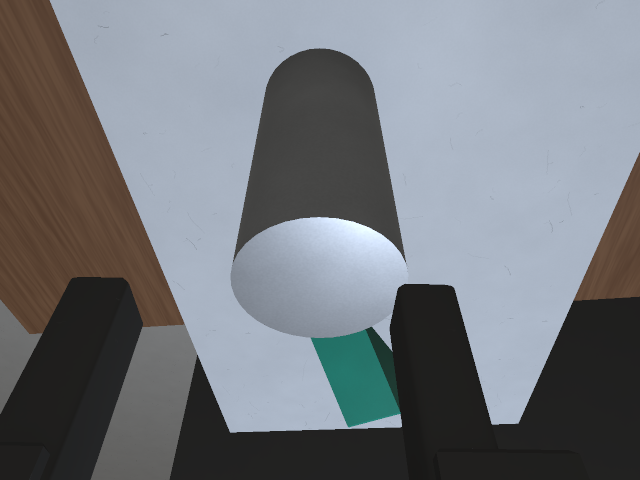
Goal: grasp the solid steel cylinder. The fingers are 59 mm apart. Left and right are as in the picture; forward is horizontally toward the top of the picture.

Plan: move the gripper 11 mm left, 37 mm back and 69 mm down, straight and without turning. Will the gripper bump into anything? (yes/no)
yes
